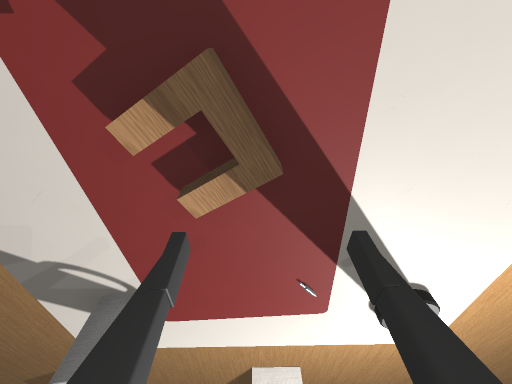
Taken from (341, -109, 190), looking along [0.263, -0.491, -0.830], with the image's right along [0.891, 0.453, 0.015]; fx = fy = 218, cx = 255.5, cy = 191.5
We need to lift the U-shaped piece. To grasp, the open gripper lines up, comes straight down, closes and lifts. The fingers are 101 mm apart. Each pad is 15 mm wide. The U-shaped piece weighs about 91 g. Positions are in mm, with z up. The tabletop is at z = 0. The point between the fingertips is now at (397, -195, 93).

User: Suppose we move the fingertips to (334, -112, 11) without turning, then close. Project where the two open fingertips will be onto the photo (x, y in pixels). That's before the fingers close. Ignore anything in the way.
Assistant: (164, 44) and (313, 45)

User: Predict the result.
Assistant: A finger catches its edge, and pushes it aside.

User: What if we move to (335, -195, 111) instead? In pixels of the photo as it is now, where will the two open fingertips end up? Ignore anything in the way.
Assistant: (55, 230) and (263, 228)

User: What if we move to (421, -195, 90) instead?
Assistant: (225, 249) and (375, 248)

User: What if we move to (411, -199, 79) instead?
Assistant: (212, 236) and (354, 235)

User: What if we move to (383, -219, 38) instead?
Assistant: (180, 207) and (296, 206)
